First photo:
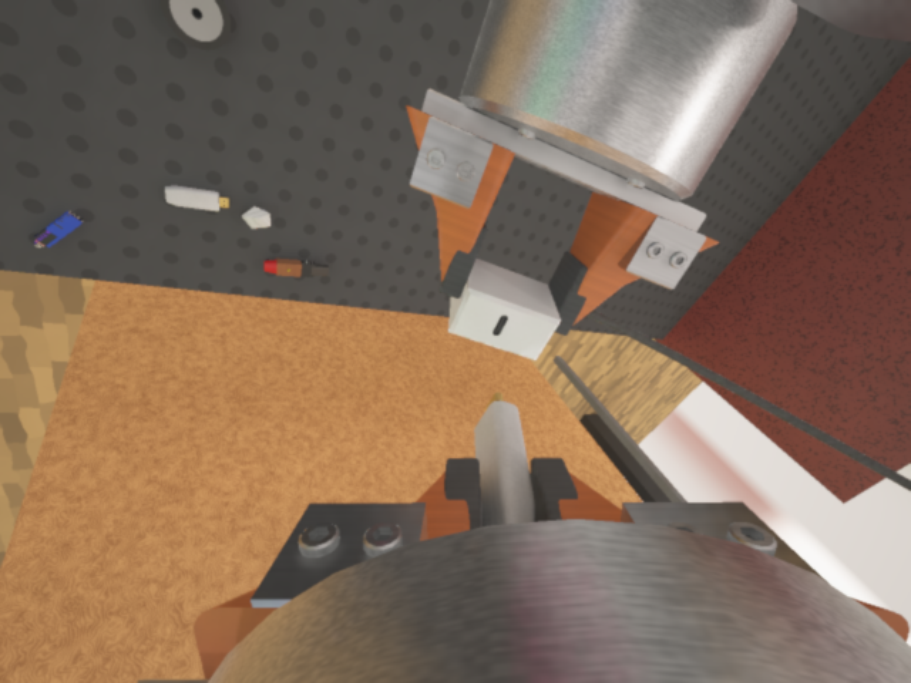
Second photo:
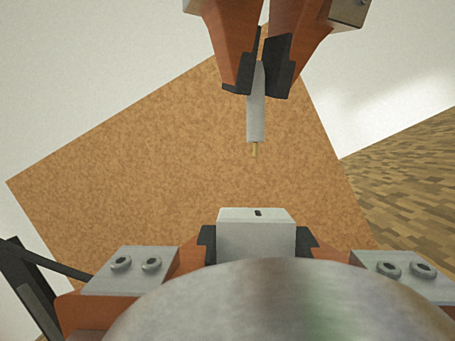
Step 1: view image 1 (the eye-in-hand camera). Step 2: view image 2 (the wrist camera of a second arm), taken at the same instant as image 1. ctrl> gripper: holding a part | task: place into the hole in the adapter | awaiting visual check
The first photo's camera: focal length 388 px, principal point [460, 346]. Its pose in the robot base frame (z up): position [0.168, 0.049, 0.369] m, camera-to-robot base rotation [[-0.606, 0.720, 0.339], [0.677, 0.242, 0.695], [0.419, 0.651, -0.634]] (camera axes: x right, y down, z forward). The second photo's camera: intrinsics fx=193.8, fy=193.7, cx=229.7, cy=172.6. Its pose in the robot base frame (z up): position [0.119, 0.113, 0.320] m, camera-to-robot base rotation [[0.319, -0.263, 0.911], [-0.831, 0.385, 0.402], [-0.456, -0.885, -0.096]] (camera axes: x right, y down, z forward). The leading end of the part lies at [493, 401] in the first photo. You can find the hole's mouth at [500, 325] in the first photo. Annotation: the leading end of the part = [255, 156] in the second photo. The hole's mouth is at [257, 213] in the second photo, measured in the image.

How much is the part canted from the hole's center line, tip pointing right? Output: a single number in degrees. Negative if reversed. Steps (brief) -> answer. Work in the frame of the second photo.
Tip at [255, 156]
30 mm back along its center line: [255, 92]
If it were straight, that would be at [256, 92]
The difference has a component of 0.9 px left
At about 2.15 px/mm, that's 0.9 / 2.15 = 0.4 mm
Its back end leans asin(0.4 / 30) = 1° that way, so its tip points right
Answer: 1
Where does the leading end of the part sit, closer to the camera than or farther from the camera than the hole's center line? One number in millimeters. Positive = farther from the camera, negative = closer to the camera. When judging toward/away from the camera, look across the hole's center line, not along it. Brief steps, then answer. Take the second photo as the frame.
The second photo: tip at [255, 156], hole at [257, 213]
The first photo: tip at [493, 401], hole at [500, 325]
Let g be the gap along the axis, d the offset away from the second photo's camera, and s the offset to the right in the second photo
s ≈ -1.8 mm
In the second photo it looks 26.9 mm out along the axis: 0.95 g + 0.31 d = 26.9
In the first photo it looks -4.8 mm across the axis (right is positive): -0.59 d - 0.81 s = -4.8
Solving: g = 24.9 mm, d = 10.6 mm
Answer: 10.6
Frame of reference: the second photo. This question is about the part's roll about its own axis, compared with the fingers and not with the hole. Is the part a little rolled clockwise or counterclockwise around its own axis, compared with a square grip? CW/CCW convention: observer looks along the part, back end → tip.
Clockwise
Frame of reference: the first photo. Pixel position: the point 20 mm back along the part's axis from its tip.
[499, 457]
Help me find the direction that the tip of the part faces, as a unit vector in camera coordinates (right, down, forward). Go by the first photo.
[-0.01, -0.58, 0.82]
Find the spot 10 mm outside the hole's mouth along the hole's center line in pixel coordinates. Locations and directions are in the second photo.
[258, 191]
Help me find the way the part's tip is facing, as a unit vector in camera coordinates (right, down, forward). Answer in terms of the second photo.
[0.02, 0.99, 0.14]
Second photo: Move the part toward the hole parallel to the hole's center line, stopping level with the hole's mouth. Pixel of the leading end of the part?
[254, 206]
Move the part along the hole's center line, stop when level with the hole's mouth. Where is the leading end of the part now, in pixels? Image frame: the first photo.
[489, 350]
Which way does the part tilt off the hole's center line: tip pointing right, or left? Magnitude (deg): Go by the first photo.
1 degree left
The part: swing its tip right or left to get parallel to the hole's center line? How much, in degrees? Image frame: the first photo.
1 degree right
